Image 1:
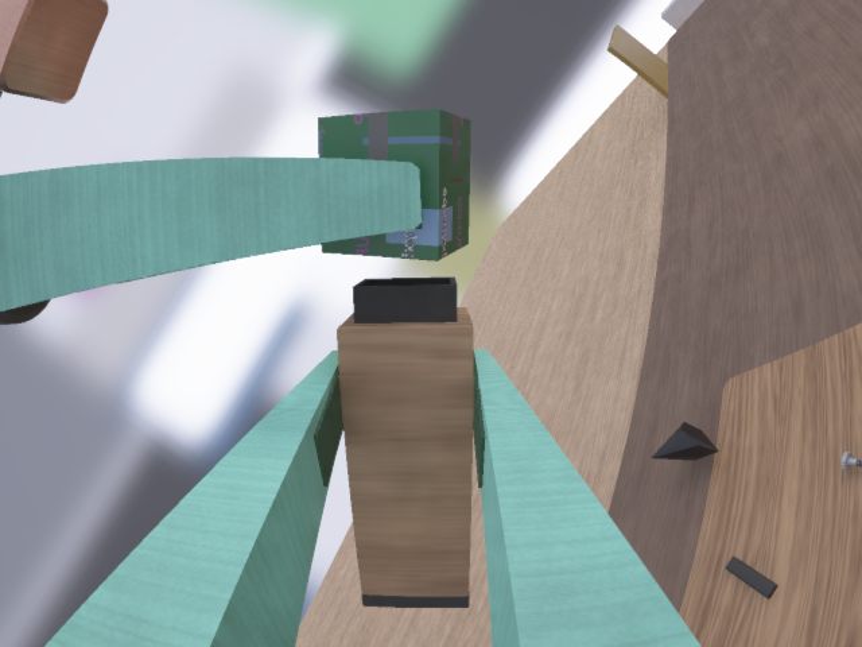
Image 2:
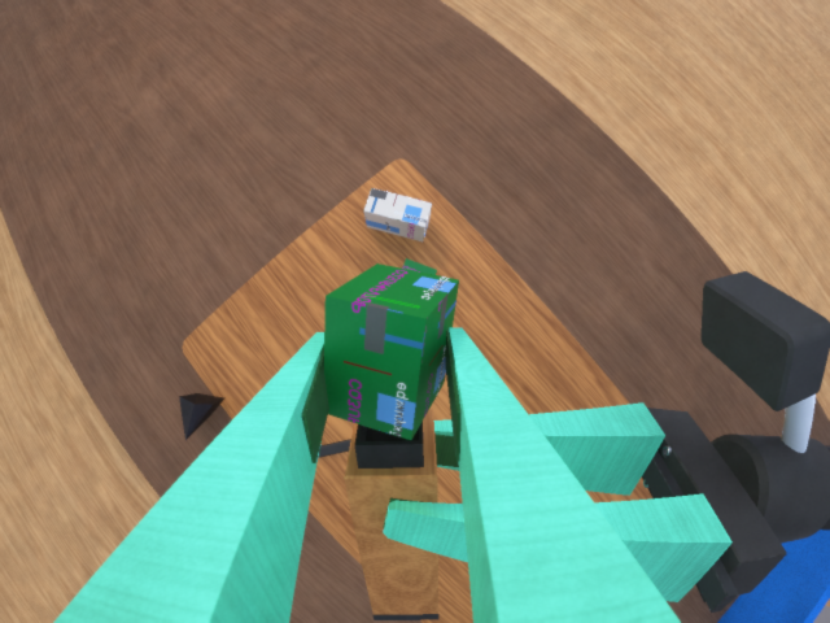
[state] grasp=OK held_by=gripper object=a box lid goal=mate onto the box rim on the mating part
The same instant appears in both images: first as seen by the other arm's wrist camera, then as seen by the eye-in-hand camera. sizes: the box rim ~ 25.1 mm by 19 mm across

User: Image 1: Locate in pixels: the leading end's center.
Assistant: (397, 248)
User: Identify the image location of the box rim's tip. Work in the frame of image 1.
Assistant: (407, 281)
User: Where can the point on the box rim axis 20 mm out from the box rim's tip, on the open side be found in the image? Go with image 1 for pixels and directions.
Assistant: (405, 203)
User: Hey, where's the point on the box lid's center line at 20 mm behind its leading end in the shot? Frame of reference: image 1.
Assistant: (397, 170)
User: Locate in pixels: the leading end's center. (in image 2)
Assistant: (388, 398)
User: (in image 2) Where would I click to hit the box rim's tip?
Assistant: (390, 417)
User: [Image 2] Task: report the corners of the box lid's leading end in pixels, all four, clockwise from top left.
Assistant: (370, 364), (444, 383), (411, 441), (324, 413)
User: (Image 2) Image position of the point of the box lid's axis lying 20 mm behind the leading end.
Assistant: (393, 334)
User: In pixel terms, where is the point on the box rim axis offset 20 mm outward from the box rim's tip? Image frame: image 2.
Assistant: (385, 359)
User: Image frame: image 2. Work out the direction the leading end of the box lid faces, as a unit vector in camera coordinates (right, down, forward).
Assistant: [-0.10, 0.92, 0.38]
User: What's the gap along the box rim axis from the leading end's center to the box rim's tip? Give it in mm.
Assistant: 8.5 mm
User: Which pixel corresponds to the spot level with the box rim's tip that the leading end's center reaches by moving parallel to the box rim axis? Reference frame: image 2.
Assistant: (390, 421)
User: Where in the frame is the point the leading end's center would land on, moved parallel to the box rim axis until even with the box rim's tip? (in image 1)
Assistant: (398, 281)
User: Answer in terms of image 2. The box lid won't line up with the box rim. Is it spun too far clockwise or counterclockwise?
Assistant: It's spun 19° too far clockwise.
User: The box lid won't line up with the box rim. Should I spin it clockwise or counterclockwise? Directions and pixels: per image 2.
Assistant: Spin it 19° counterclockwise.
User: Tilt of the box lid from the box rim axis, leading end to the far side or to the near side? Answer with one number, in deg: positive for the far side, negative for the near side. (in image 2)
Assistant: -1
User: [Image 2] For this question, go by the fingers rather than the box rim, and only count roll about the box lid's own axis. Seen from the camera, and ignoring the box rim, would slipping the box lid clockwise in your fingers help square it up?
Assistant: No
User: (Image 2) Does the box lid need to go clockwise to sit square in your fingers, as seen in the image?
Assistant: No
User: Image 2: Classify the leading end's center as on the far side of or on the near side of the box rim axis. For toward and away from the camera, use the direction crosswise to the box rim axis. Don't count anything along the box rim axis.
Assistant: near side
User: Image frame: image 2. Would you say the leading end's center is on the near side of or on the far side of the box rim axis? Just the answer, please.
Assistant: near side
